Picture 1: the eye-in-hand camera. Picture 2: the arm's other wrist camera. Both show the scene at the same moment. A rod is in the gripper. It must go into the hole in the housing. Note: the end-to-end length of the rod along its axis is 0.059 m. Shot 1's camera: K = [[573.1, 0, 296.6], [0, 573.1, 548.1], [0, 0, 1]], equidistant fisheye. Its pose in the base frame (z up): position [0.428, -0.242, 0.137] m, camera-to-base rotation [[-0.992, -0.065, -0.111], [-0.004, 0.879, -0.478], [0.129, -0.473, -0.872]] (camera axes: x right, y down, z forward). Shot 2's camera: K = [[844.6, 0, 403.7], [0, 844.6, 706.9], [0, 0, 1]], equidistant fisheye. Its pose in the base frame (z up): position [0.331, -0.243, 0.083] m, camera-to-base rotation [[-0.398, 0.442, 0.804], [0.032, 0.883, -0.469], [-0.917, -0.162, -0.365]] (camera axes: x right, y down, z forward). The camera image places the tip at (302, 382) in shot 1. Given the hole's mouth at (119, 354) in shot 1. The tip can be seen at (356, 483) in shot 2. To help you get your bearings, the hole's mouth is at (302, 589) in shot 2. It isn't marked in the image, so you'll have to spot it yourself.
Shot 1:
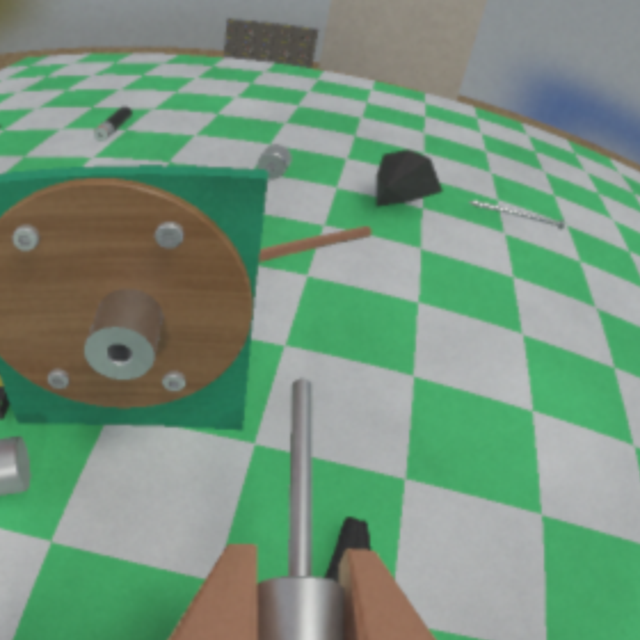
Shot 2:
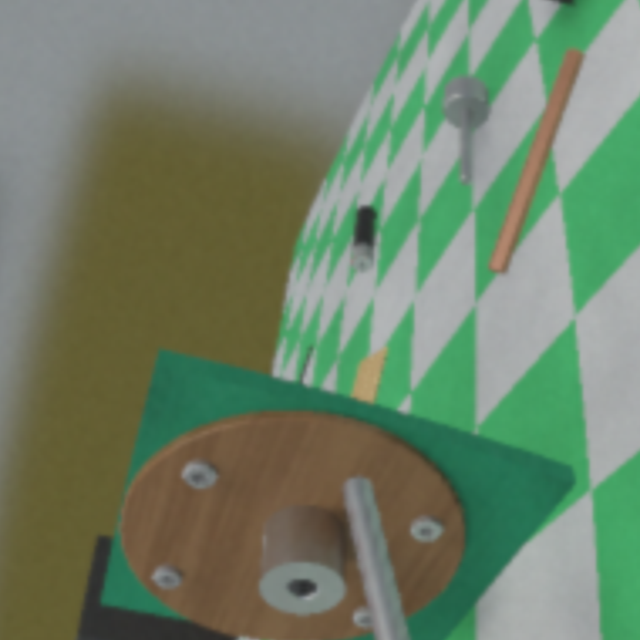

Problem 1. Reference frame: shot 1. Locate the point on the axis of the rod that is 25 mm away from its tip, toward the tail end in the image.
(300, 490)
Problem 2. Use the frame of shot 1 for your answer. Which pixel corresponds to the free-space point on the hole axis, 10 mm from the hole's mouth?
(111, 385)
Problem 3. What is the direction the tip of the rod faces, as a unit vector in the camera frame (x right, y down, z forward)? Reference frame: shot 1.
[0.01, -0.95, 0.31]
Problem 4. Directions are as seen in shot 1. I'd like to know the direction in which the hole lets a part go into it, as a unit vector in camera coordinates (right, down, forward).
[-0.02, -0.88, 0.48]
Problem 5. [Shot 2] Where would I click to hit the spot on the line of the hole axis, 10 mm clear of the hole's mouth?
(301, 632)
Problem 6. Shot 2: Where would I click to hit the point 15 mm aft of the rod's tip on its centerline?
(375, 565)
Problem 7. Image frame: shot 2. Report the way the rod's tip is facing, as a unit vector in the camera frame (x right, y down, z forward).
[-0.21, -0.89, 0.40]
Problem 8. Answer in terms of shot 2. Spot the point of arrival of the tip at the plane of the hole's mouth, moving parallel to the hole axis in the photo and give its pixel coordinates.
(355, 433)
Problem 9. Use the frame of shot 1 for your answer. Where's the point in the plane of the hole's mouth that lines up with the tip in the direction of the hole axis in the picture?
(301, 348)
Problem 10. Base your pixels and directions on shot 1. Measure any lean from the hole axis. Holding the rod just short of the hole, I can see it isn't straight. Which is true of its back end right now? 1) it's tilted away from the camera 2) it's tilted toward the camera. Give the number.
1
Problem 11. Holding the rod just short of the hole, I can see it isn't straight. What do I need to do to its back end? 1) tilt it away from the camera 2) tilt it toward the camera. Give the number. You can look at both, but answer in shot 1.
2
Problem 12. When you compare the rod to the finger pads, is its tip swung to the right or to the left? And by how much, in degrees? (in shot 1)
0.4° right
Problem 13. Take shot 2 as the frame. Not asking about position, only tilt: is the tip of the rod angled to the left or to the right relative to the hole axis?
Left
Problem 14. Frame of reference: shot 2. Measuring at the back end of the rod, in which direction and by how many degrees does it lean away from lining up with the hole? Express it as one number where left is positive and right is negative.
-10.0°
